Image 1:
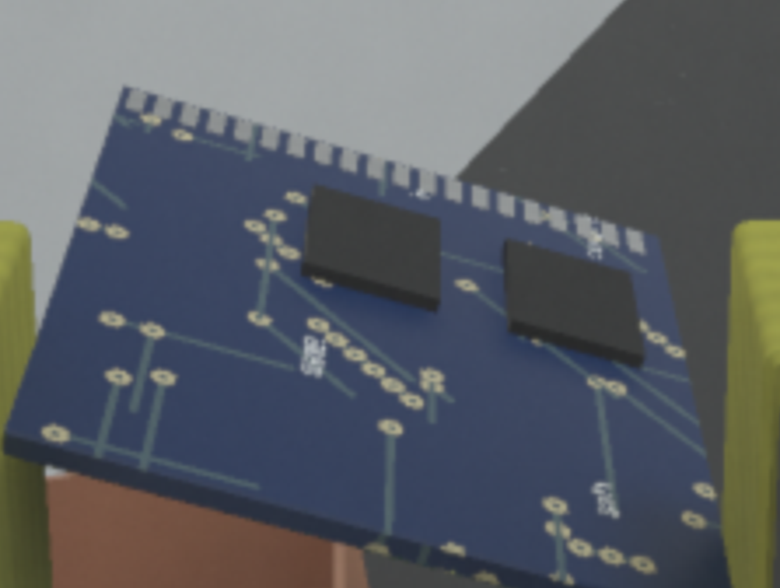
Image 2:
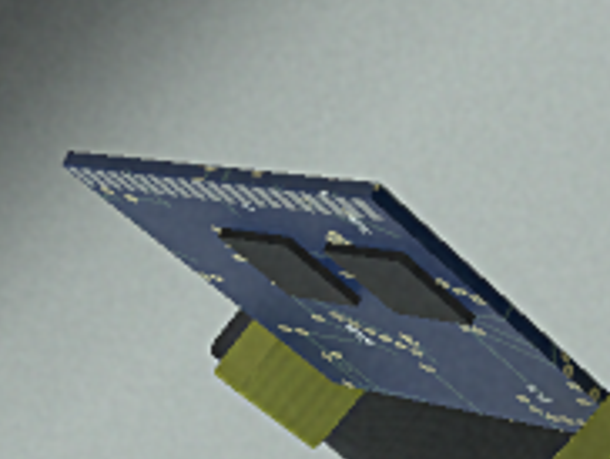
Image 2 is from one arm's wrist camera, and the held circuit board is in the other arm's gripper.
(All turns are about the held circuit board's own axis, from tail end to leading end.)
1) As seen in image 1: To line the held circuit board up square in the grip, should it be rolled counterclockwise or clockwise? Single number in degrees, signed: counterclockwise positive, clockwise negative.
18
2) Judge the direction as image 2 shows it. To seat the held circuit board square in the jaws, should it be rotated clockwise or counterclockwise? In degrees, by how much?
Clockwise, 18°
